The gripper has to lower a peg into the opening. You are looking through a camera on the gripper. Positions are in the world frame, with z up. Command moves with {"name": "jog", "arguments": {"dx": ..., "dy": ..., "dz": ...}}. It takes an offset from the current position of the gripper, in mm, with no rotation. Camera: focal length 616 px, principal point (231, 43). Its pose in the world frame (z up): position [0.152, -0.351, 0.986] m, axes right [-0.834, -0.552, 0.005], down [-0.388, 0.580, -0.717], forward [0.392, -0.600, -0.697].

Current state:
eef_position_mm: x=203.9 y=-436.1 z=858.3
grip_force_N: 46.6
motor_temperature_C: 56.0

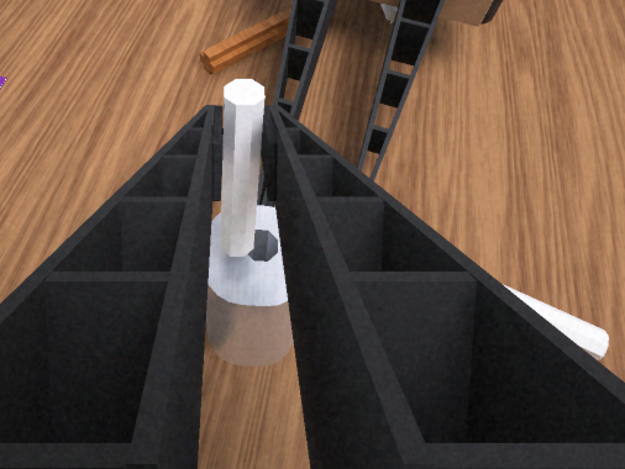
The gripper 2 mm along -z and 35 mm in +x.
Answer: {"name": "jog", "arguments": {"dx": 35.0, "dy": 0.0, "dz": -2.0}}
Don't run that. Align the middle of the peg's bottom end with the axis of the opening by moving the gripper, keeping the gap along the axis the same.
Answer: {"name": "jog", "arguments": {"dx": -4.4, "dy": -7.1, "dz": 0.0}}
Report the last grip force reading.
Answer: 46.6 N
